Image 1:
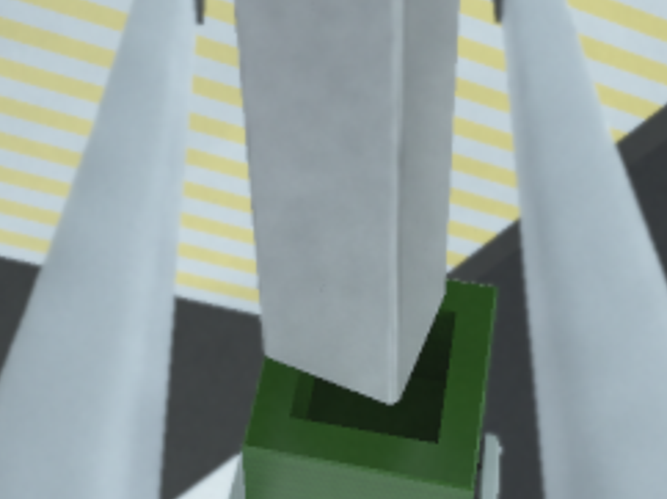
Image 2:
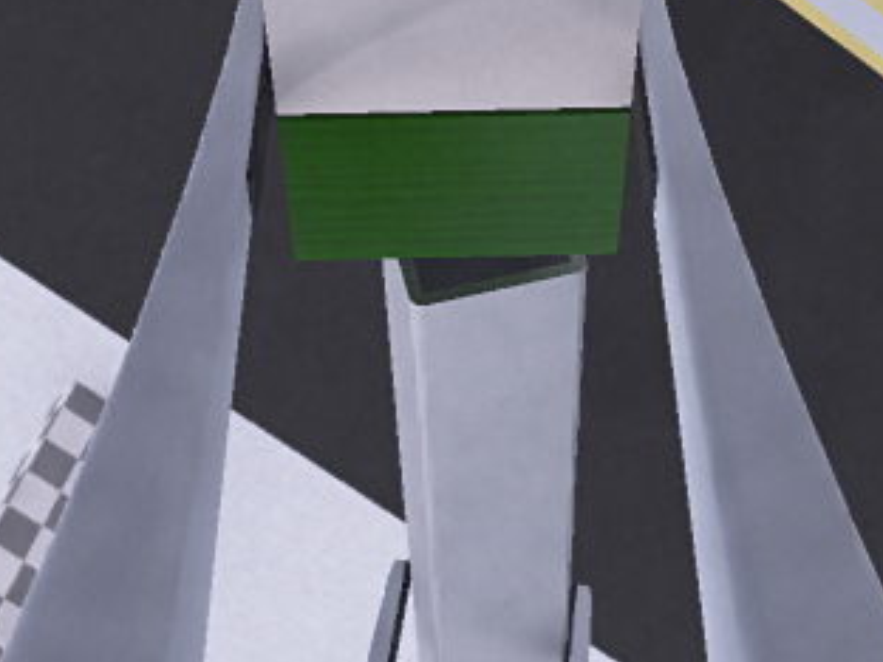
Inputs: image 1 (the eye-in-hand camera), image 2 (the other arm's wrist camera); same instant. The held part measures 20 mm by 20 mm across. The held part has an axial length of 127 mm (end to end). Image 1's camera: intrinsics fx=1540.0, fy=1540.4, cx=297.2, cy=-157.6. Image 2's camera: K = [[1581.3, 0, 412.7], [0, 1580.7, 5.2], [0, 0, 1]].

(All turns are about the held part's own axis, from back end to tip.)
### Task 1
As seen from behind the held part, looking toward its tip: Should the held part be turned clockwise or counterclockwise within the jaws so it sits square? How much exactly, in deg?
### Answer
23° counterclockwise
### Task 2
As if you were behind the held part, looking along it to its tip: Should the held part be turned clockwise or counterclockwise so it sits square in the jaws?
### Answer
Counterclockwise
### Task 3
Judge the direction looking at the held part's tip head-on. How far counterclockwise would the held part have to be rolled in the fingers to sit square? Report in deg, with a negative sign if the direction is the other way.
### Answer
-23
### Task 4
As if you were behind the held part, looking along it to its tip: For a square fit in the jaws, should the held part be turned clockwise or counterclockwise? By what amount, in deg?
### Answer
23° counterclockwise
